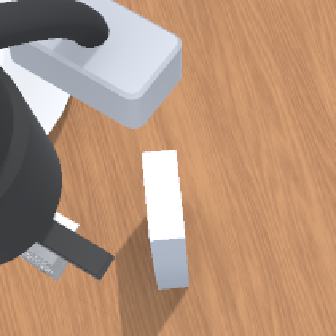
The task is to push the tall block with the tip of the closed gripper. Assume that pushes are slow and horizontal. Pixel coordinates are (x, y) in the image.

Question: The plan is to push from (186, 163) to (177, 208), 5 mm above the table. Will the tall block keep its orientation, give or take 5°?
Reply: Yes.
